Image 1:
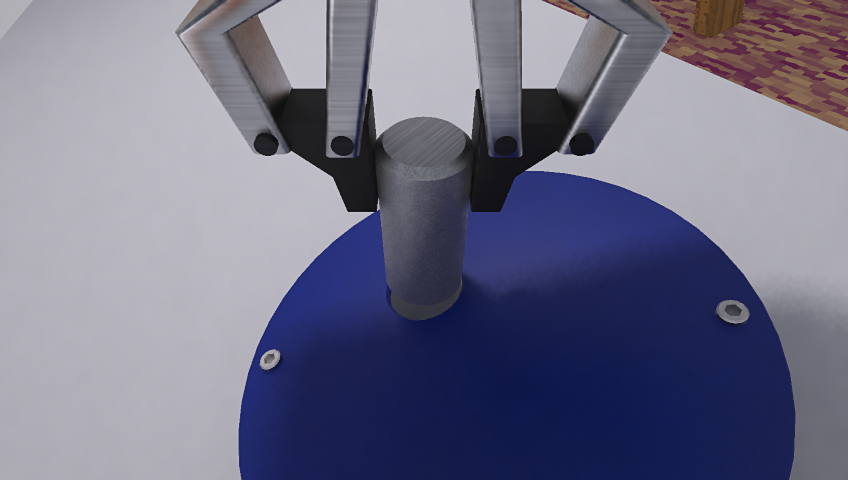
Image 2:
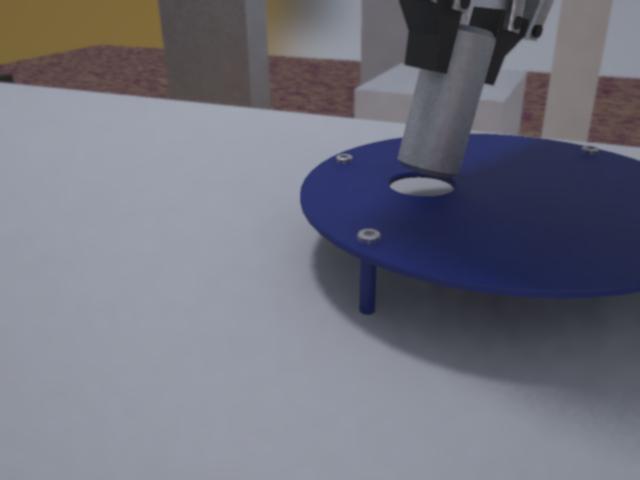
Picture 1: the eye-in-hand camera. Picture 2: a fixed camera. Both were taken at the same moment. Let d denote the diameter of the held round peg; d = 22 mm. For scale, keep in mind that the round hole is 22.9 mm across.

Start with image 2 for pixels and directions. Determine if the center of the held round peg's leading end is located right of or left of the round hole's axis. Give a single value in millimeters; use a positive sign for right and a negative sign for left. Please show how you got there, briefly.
Tip at (426, 170), round hole at (421, 183)
Gap along the axis ≈ 4.5 mm
Pushed straight in, it lands at (425, 182)
Its miss has a component of 3.9 px right
Scale that way ≈ 2.84 px/mm
Offset = 3.9 / 2.84 = 1.4 mm
So: 1.4

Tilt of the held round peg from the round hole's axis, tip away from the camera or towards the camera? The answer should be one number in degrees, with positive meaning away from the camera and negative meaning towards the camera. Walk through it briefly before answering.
If it were straight, the held round peg would be seen about 70° from end-on
It's seen about 82° from end-on
Its tail end leans 82 - 70 = 12° away from the camera, so its tip points towards the camera
So: -12

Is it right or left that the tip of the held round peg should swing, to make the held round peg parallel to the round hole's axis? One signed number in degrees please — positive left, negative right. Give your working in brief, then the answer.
Tip at (426, 170)
30 mm back along its center line: (449, 85)
If it were straight, that would be at (432, 85)
The difference has a component of 17.2 px right
At about 3.03 px/mm, that's 17.2 / 3.03 = 5.7 mm
Its tail end leans asin(5.7 / 30) = 11° that way, so its tip points left
So: -11
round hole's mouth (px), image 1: (424, 285)
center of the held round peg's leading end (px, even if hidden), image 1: (424, 278)
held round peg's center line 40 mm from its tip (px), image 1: (424, 172)
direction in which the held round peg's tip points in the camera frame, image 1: [0.00, 0.67, 0.74]
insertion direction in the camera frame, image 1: [0.27, 0.66, 0.70]
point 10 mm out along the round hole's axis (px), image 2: (423, 156)
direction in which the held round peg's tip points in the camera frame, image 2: [-0.21, 0.94, 0.27]
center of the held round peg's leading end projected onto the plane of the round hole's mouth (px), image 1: (428, 287)

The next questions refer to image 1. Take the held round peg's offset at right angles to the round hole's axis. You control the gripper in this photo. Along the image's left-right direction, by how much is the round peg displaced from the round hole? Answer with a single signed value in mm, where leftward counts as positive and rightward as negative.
-0.9 mm

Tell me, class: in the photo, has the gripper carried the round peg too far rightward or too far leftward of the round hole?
It has carried it too far rightward.
